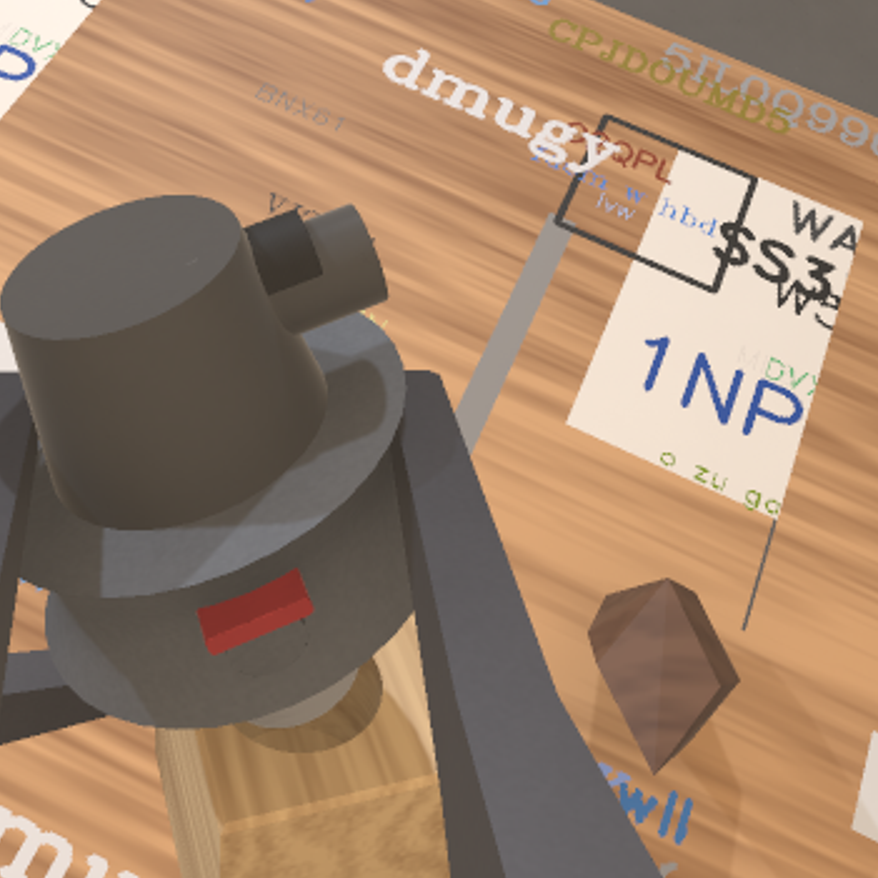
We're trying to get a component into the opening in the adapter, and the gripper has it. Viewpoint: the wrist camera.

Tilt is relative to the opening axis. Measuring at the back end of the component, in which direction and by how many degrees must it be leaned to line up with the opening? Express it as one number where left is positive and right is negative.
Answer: -17.9°
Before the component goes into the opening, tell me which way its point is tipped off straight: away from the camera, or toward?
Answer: Away
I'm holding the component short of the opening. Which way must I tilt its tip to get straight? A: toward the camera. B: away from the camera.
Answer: A
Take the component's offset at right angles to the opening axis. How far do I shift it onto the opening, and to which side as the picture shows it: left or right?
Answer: 1.1 mm to the right
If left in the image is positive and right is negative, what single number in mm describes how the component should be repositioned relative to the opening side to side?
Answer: -1.1 mm
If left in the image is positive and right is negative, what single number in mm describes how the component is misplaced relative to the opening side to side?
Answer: +1.1 mm
